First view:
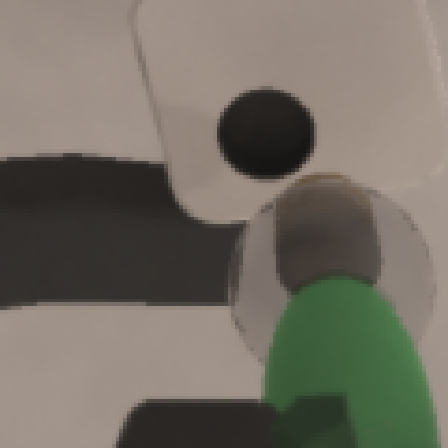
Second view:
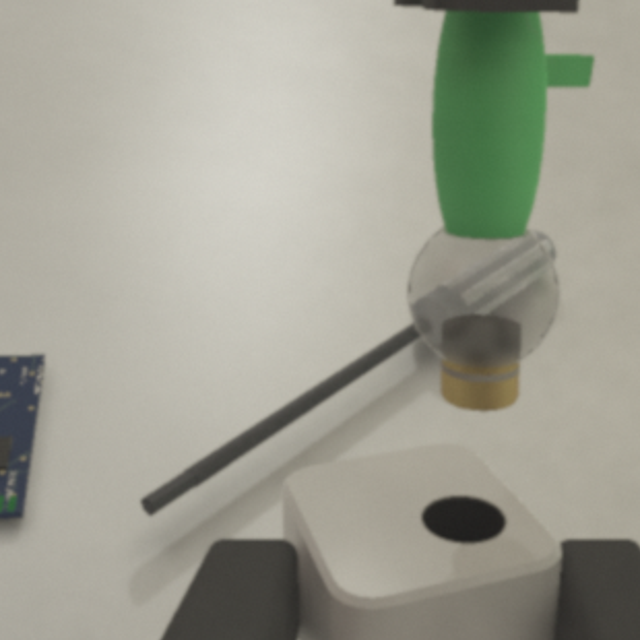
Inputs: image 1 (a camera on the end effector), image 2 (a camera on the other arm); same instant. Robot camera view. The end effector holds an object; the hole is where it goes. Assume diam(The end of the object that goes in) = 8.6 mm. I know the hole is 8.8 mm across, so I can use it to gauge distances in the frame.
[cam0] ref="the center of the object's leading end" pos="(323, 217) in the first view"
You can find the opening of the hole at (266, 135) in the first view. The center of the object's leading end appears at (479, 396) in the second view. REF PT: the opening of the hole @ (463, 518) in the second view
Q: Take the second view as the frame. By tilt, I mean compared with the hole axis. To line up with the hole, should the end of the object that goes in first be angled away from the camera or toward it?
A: away
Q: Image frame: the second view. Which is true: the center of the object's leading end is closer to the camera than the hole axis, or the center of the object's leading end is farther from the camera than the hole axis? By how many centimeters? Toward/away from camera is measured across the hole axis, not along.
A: 0.58 cm farther
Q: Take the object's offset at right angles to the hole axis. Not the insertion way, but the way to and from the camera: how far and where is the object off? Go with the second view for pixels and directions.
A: 5.8 mm too far from the camera
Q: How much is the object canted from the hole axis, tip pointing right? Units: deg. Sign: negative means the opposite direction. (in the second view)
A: 1
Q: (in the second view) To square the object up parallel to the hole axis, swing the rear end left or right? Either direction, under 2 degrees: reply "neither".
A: neither
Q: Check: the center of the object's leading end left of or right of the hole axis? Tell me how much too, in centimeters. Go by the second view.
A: 0.11 cm right
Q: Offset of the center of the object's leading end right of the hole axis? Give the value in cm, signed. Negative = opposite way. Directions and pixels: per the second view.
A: 0.11
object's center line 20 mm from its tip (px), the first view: (338, 337)
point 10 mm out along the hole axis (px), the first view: (262, 180)
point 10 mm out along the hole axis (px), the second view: (467, 435)
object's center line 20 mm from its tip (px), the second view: (485, 220)
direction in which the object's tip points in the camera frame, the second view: [-0.01, 0.97, 0.22]
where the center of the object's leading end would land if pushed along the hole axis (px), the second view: (475, 490)
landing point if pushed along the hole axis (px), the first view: (323, 160)
